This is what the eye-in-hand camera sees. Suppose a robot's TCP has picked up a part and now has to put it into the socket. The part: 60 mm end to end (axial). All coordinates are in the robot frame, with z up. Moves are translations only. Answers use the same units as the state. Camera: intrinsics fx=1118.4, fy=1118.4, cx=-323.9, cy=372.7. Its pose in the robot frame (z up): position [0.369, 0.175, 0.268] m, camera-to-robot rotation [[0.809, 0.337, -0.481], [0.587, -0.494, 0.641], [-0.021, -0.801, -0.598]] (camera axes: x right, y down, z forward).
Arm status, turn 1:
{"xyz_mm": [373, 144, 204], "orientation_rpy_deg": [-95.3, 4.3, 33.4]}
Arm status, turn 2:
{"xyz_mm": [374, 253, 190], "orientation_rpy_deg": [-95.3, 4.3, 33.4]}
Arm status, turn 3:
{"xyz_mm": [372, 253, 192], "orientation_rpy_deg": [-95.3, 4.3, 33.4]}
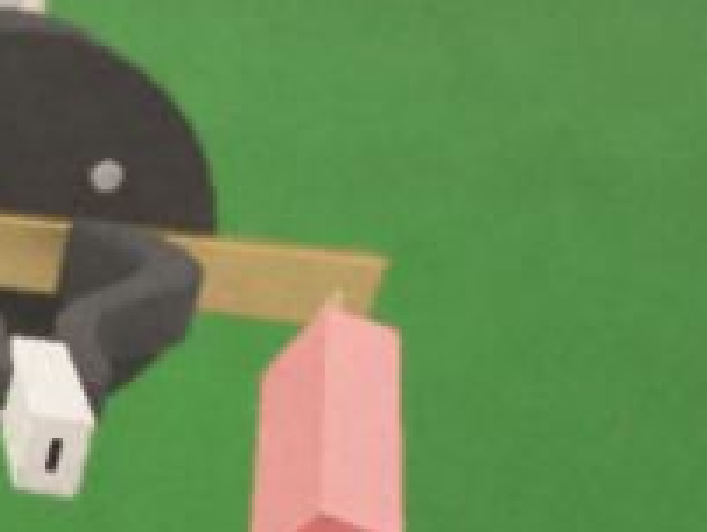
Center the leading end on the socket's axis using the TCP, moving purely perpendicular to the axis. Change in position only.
[-19, -15, -21]
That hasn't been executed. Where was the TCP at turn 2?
[374, 253, 190]
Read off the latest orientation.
[-95.3, 4.3, 33.4]
